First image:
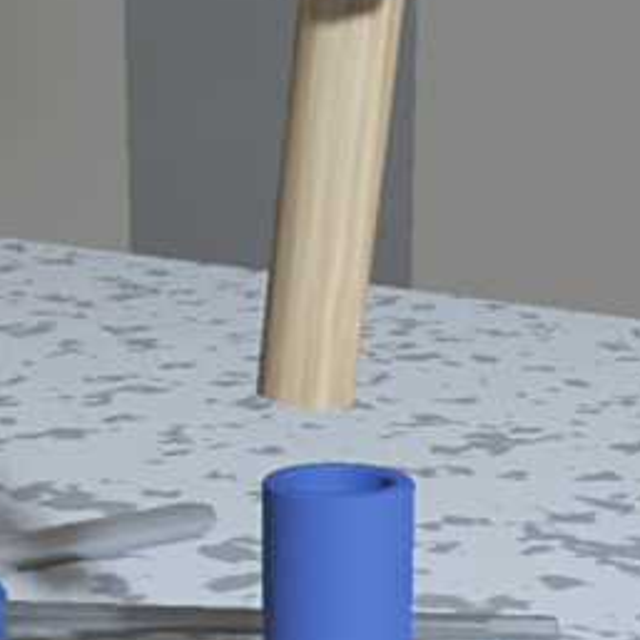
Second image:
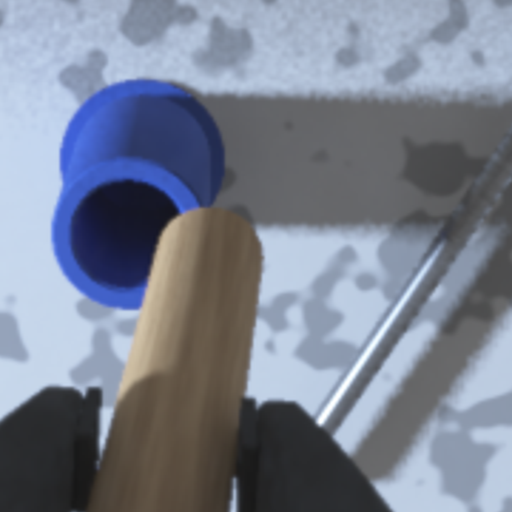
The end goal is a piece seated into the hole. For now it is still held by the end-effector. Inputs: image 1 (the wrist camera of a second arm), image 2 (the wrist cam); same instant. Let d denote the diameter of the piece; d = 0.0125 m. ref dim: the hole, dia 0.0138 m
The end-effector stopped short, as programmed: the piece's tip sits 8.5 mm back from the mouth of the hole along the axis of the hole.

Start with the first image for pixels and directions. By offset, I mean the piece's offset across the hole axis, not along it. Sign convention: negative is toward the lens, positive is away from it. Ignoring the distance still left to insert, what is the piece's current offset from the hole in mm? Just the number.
8.9
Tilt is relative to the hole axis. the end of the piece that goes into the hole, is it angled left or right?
left
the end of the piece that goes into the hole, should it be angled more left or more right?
right
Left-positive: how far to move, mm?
-4.4 mm
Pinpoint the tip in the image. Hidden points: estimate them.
(304, 396)
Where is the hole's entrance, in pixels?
(338, 479)
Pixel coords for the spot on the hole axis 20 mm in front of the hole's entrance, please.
(340, 318)
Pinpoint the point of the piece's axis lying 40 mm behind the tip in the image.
(342, 70)
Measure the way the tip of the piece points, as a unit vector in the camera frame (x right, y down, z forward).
[-0.13, 0.91, 0.39]
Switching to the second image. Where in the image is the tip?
(210, 257)
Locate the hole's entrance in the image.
(129, 235)
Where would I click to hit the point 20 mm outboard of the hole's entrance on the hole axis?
(121, 283)
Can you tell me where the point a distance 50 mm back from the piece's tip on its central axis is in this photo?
(171, 452)
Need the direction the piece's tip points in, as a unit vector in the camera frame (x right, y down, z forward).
[0.13, -0.42, 0.90]
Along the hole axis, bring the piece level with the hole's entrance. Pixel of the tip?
(210, 237)
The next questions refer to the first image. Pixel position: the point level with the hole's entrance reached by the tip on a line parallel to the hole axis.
(304, 462)
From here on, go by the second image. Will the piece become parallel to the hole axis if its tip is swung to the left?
Yes
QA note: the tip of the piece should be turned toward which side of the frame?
Left
